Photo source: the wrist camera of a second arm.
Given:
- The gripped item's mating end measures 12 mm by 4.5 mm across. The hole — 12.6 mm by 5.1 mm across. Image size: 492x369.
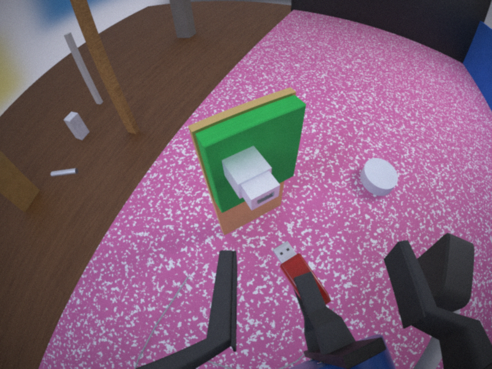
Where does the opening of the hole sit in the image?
(265, 197)
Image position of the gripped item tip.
(279, 245)
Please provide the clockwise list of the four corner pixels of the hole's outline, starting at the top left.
(257, 200), (274, 191), (273, 195), (257, 204)
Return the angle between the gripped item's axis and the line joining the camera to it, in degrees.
77
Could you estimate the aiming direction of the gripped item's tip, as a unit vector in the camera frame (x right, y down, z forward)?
[-0.49, -0.71, 0.50]
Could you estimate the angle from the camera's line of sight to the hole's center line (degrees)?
65
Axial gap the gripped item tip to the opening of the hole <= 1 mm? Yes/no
no
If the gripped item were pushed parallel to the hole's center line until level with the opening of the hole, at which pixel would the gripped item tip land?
(260, 217)
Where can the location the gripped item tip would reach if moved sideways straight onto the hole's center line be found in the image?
(288, 229)
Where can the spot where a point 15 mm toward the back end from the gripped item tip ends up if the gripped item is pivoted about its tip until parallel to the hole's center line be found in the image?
(291, 263)
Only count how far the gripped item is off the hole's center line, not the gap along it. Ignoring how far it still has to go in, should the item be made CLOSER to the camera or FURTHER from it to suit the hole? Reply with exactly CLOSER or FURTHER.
CLOSER
